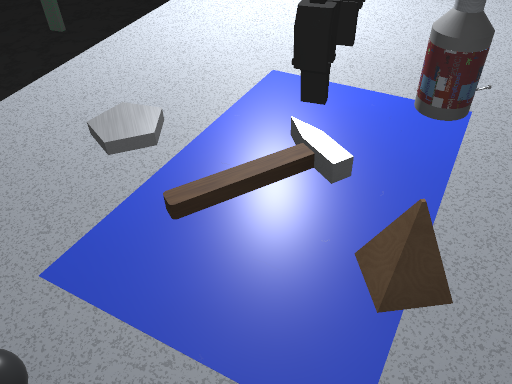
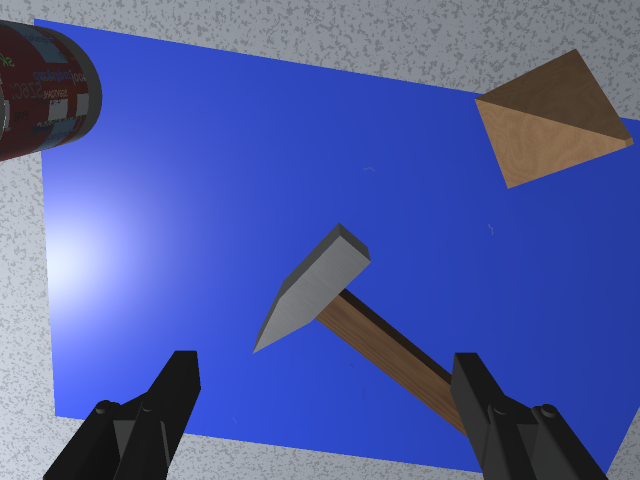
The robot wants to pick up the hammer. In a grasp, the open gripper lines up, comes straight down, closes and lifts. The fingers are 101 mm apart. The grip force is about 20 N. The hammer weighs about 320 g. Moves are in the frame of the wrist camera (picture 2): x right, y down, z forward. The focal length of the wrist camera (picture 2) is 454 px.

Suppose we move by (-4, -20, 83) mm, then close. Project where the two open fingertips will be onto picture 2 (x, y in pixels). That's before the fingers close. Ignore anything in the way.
(230, 294) and (404, 295)

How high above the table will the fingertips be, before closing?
16 mm

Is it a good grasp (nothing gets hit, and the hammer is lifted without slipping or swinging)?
Yes.
